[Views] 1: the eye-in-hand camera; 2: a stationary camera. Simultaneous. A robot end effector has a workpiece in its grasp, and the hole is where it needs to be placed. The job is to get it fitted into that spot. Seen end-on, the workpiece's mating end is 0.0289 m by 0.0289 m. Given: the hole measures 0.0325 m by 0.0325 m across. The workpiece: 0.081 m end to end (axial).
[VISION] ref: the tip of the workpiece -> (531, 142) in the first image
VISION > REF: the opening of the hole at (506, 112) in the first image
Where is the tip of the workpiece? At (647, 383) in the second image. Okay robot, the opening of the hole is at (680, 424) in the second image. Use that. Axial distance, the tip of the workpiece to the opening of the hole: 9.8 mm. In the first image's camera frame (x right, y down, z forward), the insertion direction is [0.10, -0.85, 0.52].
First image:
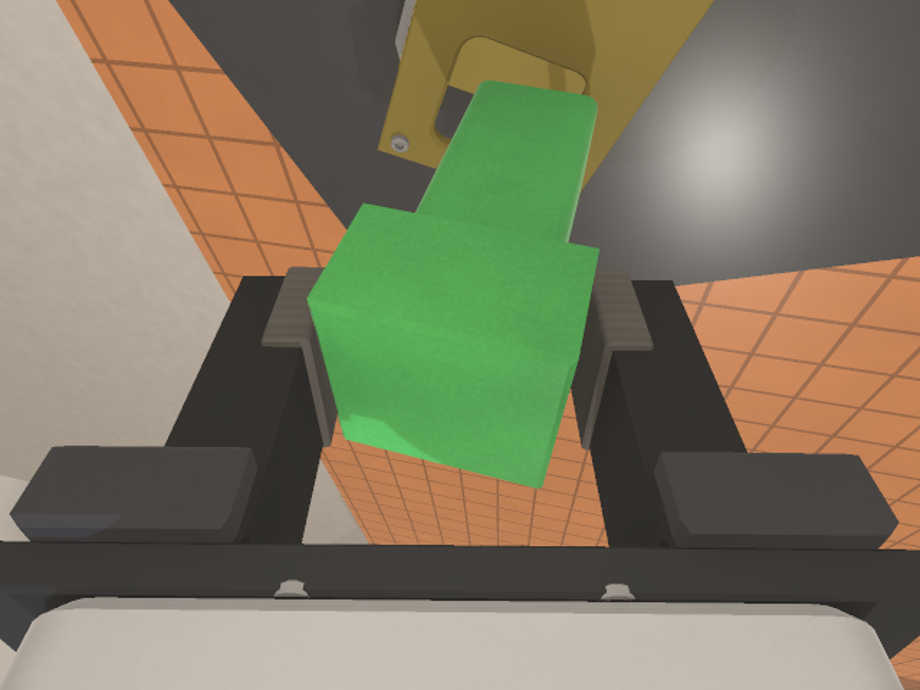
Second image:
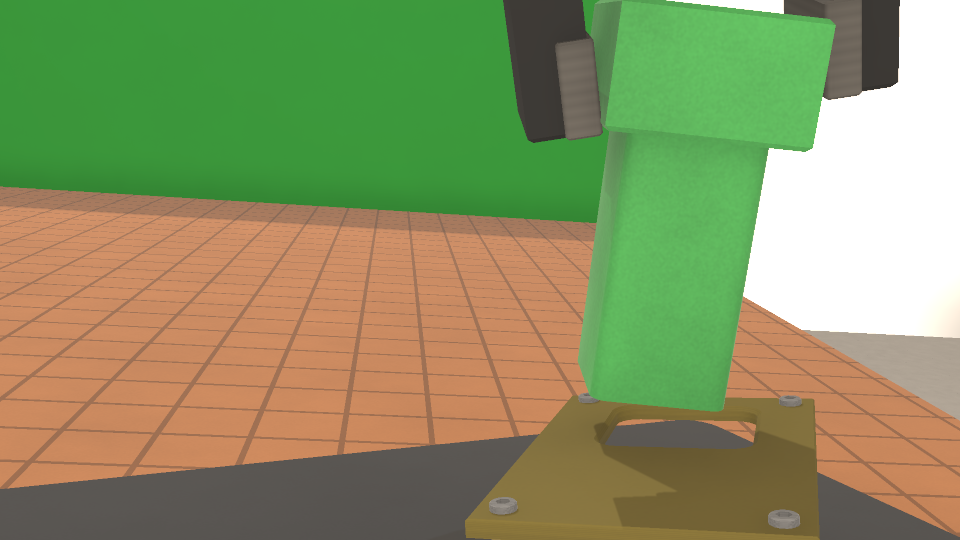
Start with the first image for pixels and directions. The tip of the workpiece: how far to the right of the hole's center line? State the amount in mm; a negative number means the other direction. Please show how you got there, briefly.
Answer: Leading end at (531, 142), hole at (506, 112)
Gap along the axis ≈ 9.8 mm
Pushed straight in, it lands at (532, 117)
Its miss has a component of 26.7 px to the right
Scale that way ≈ 3.89 px/mm
Offset = 26.7 / 3.89 = 6.9 mm
Answer: +6.9
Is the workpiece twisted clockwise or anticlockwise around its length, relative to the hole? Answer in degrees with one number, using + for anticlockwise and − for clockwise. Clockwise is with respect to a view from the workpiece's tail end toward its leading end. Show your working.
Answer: Across its leading end, its midline runs from (474, 133) to (588, 152)
Matched to the hole, that would run from (478, 117) to (582, 168)
So it's rolled about 19° anticlockwise
Answer: +19
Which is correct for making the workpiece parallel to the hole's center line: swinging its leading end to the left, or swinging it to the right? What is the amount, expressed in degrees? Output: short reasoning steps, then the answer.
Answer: Leading end at (531, 142)
50 mm back along its center line: (482, 280)
If it were straight, that would be at (521, 305)
The difference has a component of 40.5 px to the left
At about 4.94 px/mm, that's 40.5 / 4.94 = 8.2 mm
Its tail end leans asin(8.2 / 50) = 9° that way, so its leading end points to the right
Answer: Left, 9 deg
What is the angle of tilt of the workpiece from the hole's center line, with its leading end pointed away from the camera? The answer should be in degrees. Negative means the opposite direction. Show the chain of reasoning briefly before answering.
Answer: If it were straight, the workpiece would be seen about 39° from end-on
It's seen about 33° from end-on
Its tail end leans 39 - 33 = 6° nearer to the camera, so its leading end points further from the camera
Answer: +6
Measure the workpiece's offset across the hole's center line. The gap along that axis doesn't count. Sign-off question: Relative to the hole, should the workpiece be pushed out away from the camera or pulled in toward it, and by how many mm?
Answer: In toward the camera, 1.0 mm
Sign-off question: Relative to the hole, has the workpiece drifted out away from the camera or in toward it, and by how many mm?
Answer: Out away from the camera, 1.0 mm
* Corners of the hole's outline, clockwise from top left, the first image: (466, 33), (594, 81), (537, 176), (428, 140)
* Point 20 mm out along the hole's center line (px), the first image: (501, 166)
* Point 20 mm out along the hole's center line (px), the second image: (676, 337)
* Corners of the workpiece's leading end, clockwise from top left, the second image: (576, 356), (696, 368), (726, 412), (591, 399)
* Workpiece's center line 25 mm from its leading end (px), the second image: (663, 274)
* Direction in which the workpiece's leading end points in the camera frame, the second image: [-0.11, 0.97, 0.24]
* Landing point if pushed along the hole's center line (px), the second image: (648, 425)
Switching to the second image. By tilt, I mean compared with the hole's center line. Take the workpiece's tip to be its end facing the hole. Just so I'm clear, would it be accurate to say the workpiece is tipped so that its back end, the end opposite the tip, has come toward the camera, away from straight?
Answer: Yes
